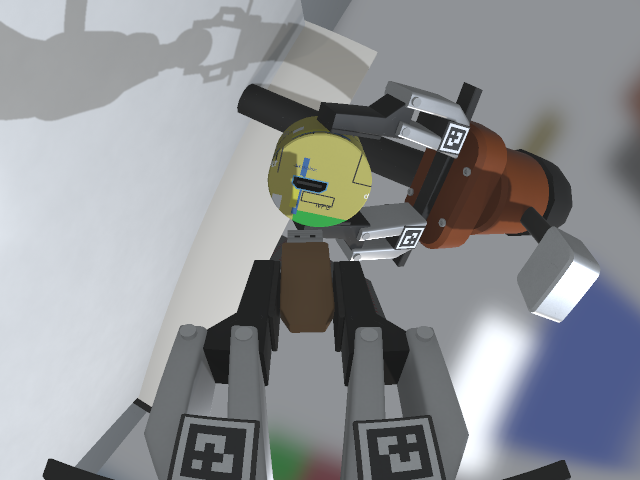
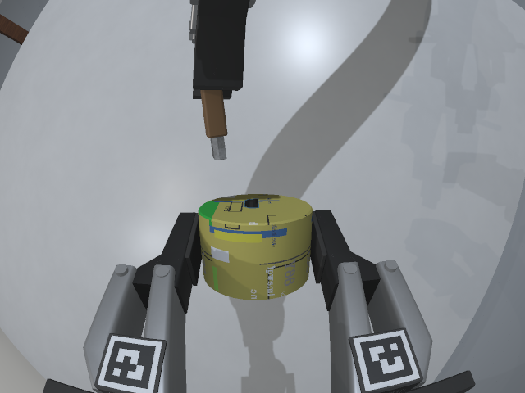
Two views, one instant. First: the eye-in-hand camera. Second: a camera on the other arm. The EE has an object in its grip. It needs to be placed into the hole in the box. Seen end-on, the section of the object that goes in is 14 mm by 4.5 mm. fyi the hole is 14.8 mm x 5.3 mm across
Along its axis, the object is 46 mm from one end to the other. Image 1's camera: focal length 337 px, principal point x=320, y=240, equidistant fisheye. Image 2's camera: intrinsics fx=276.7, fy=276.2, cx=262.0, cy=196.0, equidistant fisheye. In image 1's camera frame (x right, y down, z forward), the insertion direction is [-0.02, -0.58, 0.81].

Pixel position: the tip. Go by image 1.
x=304, y=233
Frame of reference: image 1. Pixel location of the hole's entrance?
x=309, y=185
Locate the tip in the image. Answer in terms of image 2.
x=219, y=157
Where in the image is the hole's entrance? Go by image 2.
x=251, y=203
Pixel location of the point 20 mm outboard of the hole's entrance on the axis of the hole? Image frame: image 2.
x=250, y=155
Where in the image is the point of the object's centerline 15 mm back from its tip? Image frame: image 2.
x=214, y=121
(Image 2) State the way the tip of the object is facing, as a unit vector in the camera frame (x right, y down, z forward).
[0.11, 0.95, 0.28]
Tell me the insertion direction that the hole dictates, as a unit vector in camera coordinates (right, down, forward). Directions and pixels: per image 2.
[0.01, 0.97, 0.22]
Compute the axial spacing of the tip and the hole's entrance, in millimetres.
19
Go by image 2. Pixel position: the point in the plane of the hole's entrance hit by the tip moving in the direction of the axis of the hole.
x=220, y=204
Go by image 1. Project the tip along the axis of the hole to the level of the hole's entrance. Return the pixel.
x=305, y=209
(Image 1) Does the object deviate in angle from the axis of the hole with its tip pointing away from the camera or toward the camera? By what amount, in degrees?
6° toward
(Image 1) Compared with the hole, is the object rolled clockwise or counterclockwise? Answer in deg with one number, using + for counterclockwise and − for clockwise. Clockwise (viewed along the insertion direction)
12
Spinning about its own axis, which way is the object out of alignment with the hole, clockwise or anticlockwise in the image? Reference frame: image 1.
It's out anticlockwise.
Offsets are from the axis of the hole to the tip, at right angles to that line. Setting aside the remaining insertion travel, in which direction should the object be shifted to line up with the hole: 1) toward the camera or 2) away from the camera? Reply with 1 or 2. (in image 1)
1
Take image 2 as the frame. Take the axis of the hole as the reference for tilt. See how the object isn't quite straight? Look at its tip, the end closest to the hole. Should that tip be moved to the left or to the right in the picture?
Left
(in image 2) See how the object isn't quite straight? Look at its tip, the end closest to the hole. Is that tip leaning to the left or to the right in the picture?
Right
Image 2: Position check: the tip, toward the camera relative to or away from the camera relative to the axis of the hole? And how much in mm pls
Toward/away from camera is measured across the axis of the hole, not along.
0 mm
